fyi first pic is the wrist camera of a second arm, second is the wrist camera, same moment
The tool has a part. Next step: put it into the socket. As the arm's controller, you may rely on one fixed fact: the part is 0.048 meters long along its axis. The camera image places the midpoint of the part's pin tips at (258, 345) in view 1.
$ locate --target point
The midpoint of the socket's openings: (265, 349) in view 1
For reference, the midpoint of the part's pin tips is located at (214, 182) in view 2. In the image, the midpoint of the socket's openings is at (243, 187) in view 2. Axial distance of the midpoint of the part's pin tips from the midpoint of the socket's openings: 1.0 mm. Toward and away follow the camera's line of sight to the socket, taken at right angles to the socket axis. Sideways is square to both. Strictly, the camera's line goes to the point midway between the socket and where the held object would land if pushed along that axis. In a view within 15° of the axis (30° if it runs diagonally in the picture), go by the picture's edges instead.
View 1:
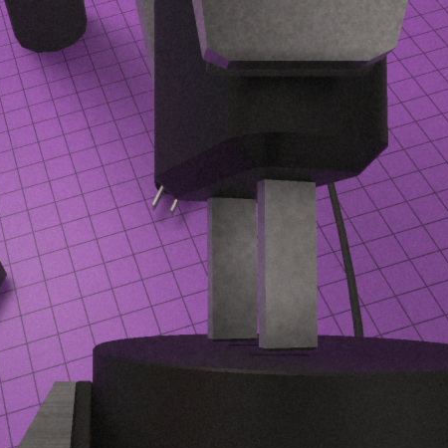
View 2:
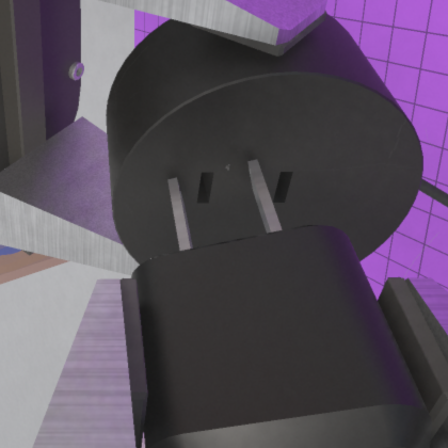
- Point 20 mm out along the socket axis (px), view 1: (263, 192)
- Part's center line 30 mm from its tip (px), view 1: (255, 93)
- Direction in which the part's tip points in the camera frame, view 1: [0.00, 1.00, -0.04]
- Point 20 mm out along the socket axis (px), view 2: (273, 282)
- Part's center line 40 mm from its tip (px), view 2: (275, 415)
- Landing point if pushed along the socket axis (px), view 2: (213, 178)
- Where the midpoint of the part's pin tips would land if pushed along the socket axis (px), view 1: (258, 354)

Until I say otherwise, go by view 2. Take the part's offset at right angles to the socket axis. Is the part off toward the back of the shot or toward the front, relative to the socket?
Toward the front

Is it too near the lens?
Yes

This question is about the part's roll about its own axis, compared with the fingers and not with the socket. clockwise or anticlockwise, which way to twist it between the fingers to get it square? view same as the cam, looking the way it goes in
clockwise

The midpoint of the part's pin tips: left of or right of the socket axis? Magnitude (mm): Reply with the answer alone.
Left, 4 mm

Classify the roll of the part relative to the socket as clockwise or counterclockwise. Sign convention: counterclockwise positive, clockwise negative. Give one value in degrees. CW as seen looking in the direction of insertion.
16.7

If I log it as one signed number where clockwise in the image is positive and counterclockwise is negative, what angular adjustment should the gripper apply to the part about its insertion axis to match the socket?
16.7°

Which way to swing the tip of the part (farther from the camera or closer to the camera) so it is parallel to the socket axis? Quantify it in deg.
0.0 degrees
